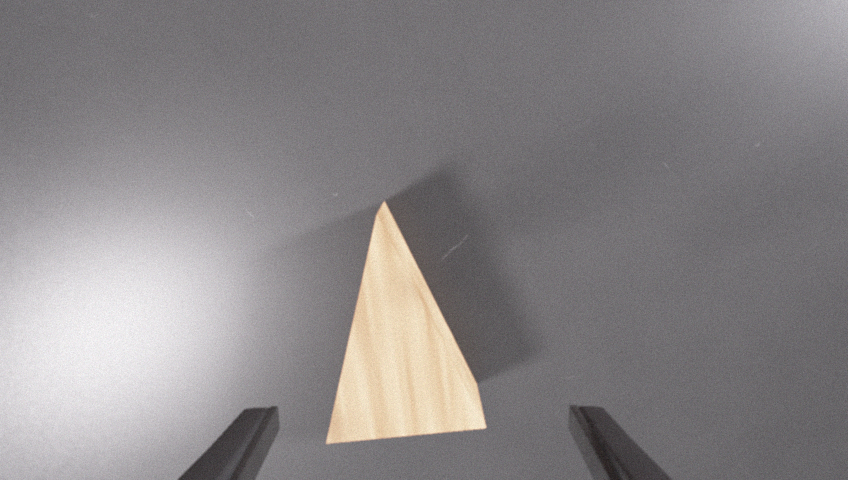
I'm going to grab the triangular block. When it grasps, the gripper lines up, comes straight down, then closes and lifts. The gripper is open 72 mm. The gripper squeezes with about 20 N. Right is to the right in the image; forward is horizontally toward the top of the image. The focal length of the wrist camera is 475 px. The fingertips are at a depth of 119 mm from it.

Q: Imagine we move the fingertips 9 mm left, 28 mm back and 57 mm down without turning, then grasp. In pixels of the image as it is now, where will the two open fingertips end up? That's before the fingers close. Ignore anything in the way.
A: (305, 394) and (495, 393)

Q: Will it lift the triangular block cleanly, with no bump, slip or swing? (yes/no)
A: yes

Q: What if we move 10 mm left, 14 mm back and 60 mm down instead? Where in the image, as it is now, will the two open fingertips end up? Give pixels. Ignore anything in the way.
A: (301, 357) and (491, 356)

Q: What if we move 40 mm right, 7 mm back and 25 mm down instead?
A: (436, 390) and (671, 389)

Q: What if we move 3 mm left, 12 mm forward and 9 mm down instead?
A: (274, 358) and (548, 357)

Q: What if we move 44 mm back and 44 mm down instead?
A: (323, 454) and (523, 453)

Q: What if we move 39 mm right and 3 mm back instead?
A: (437, 426) and (723, 425)
